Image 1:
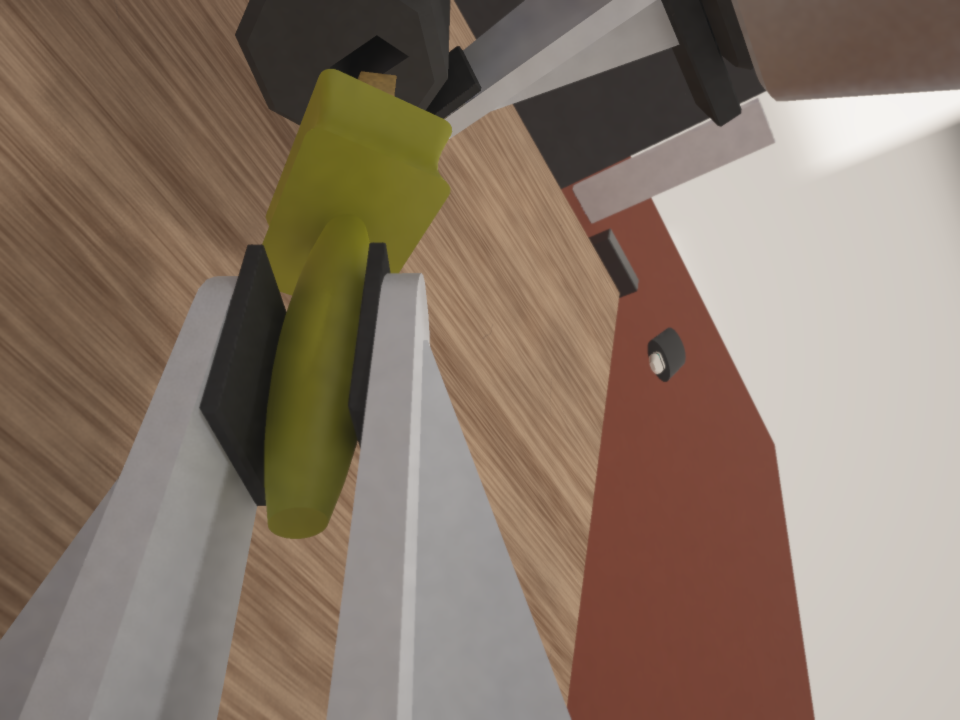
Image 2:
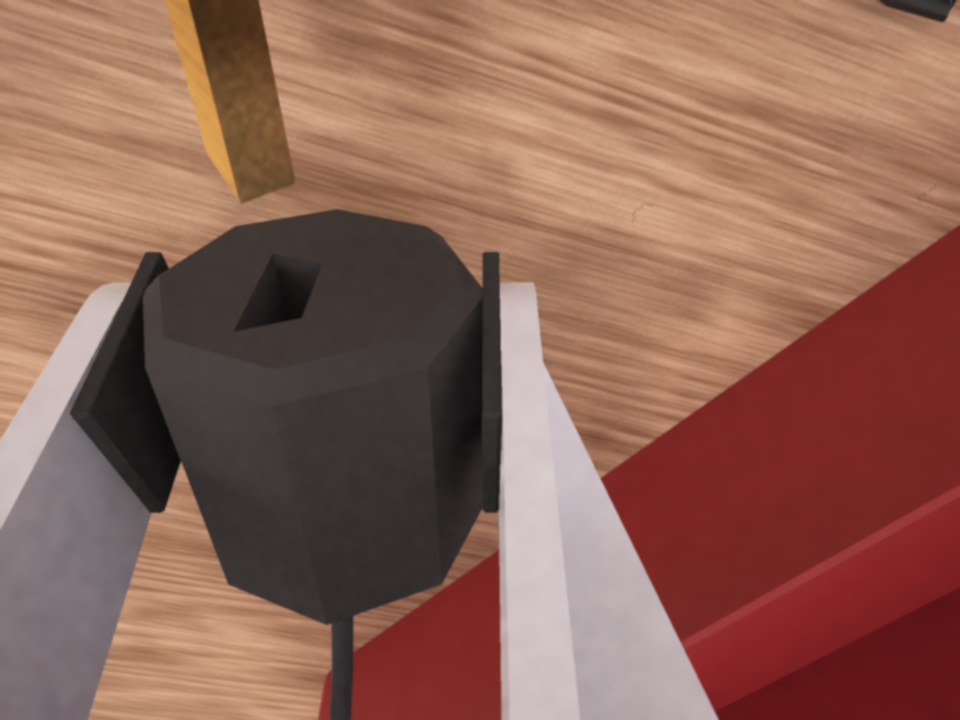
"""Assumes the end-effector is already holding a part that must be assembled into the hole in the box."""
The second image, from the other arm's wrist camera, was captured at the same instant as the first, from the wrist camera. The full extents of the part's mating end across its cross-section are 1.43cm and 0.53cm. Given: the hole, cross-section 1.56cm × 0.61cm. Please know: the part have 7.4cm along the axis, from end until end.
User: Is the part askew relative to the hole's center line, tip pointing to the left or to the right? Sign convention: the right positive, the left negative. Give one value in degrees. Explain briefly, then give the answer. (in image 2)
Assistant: Tip at [251, 172]
10 mm back along its center line: [223, 55]
If it were straight, that would be at [226, 56]
The difference has a component of 2.7 px to the left
At about 12.69 px/mm, that's 2.7 / 12.69 = 0.2 mm
Its rear end leans asin(0.2 / 10) = 1° that way, so its tip points to the right
Final answer: 1
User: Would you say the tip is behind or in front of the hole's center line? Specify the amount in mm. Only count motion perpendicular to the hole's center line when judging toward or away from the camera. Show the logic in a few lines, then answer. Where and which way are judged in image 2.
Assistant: Image 2: tip at [251, 172], hole at [283, 289]
Image 1: tip at [365, 102], hole at [364, 65]
Let g be the gap along the axis, d the offset away from image 2's camera, and s the offset to the right in image 2
s ≈ -0.7 mm
In image 2 it looks 10.9 mm out along the axis: 0.86 g + 0.5 d = 10.9
In image 1 it looks 5.4 mm out along the axis: 0.49 g + 0.81 d - 0.31 s = 5.4
Solving: g = 13.8 mm, d = -2.0 mm
Final answer: 2.0 mm in front
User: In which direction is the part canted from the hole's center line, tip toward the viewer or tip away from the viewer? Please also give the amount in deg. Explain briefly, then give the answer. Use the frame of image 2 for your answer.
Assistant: If it were straight, the part would be seen about 69° from end-on
It's seen about 71° from end-on
Its rear end leans 71 - 69 = 2° away from the viewer, so its tip points toward the viewer
Final answer: 2 deg toward
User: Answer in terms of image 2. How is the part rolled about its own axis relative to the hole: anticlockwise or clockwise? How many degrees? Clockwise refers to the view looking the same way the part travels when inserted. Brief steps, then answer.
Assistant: Across its tip, its midline runs from [223, 178] to [278, 167]
Matched to the hole, that would run from [224, 173] to [279, 171]
So it's rolled about 29° anticlockwise
Final answer: 29 deg anticlockwise
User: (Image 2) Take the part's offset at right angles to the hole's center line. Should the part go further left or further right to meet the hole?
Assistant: right
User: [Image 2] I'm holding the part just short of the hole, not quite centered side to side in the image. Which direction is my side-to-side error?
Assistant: Leftward.
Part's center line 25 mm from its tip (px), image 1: [349, 203]
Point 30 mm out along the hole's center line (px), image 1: [345, 166]
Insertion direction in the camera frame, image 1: [-0.02, -0.78, 0.63]
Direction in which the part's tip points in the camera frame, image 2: [0.03, 0.81, 0.58]
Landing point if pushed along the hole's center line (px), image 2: [278, 298]
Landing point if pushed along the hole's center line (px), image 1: [372, 60]
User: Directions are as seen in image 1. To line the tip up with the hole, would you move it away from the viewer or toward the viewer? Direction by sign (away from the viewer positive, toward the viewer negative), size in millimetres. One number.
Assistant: 1.4
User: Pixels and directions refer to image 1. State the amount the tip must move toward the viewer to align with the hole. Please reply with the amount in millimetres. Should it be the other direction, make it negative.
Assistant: -1.4
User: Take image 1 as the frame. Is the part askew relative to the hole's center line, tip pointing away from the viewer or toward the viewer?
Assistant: Toward
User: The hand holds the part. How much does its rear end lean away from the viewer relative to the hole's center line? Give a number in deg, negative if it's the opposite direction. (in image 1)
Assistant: 2
